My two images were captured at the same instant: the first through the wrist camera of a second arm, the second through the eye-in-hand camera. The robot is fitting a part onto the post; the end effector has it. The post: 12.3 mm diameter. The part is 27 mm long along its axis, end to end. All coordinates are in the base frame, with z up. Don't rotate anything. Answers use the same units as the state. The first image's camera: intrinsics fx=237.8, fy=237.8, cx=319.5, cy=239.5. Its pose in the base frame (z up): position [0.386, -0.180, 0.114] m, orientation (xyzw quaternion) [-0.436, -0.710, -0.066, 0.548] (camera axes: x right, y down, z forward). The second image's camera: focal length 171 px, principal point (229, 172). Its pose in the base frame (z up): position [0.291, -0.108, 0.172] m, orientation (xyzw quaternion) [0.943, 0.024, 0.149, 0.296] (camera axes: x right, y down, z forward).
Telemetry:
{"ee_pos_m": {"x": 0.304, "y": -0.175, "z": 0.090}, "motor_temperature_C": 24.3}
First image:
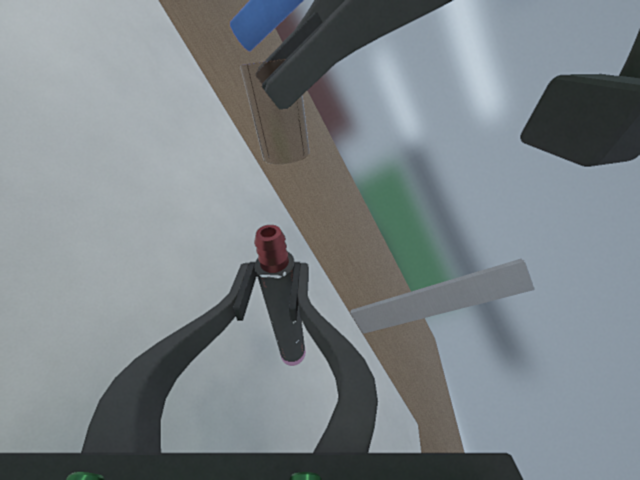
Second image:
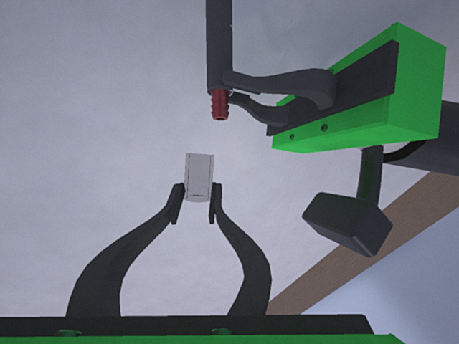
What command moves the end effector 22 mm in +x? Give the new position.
{"x": 0.326, "y": -0.175, "z": 0.090}
